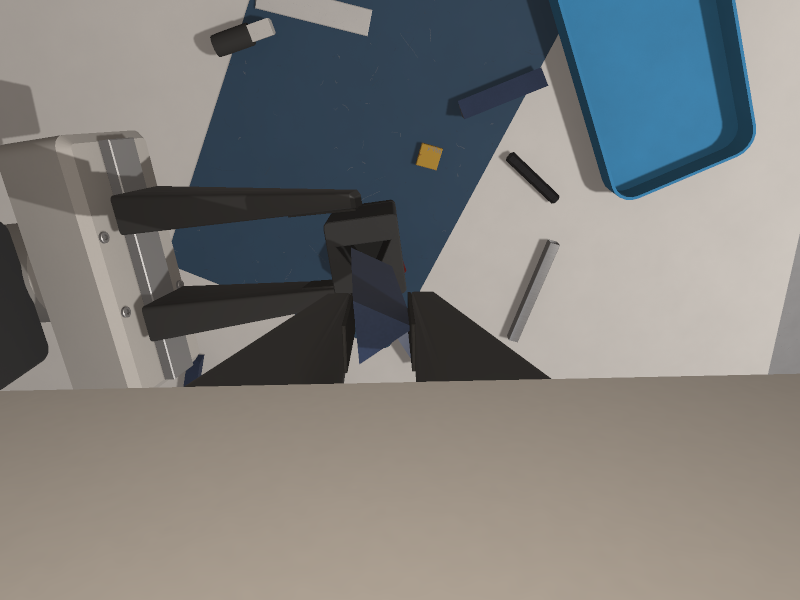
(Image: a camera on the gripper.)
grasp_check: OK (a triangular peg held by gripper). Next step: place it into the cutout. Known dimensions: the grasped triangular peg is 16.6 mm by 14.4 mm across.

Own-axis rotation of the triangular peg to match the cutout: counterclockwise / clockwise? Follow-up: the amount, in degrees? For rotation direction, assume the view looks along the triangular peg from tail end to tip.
counterclockwise, 33 degrees
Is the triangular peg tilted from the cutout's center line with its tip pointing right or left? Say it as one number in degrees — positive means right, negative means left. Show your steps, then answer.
Tip at (366, 268)
50 mm back along its center line: (371, 306)
If it were straight, that would be at (360, 311)
The difference has a component of 11.8 px right
At about 3.54 px/mm, that's 11.8 / 3.54 = 3.3 mm
Its tail end leans asin(3.3 / 50) = 4° that way, so its tip points left
Final answer: -4
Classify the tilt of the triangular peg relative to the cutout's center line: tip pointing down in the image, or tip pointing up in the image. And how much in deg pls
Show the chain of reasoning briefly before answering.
Tip at (366, 268)
50 mm back along its center line: (371, 306)
If it were straight, that would be at (360, 311)
The difference has a component of 4.5 px up in the image
At about 3.37 px/mm, that's 4.5 / 3.37 = 1.3 mm
Its tail end leans asin(1.3 / 50) = 1° that way, so its tip points down in the image
Final answer: down, 1 degree
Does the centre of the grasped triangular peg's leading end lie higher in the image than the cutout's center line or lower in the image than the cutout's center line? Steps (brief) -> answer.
Tip at (366, 268), cutout at (365, 258)
Gap along the axis ≈ 6.0 mm
Pushed straight in, it lands at (366, 264)
Its miss has a component of 5.8 px down in the image
Scale that way ≈ 2.59 px/mm
Offset = 5.8 / 2.59 = 2.2 mm
Final answer: lower
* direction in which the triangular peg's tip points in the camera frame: [-0.09, -0.27, 0.96]
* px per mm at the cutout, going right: 2.7
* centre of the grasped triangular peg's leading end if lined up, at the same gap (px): (365, 262)
